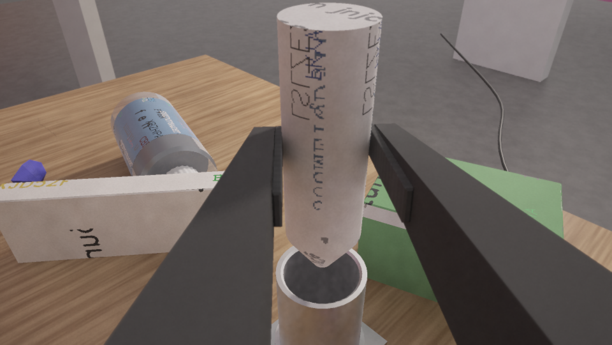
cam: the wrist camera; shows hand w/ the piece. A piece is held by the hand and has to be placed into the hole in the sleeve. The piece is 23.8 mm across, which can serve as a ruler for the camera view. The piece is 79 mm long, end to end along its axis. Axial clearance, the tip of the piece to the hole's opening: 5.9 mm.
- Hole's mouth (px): (321, 270)
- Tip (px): (322, 260)
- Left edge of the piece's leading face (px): (313, 260)
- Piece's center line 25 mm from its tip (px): (323, 202)
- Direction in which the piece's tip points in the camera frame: [0.00, 0.82, 0.57]
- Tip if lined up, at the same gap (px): (321, 258)
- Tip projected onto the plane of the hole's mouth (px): (321, 272)
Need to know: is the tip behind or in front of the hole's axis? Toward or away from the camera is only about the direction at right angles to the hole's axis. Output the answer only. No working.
In front
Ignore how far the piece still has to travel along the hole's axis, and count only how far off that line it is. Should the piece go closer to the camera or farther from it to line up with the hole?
Farther
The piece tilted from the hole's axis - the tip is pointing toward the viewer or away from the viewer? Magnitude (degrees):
Away, 0.5 degrees
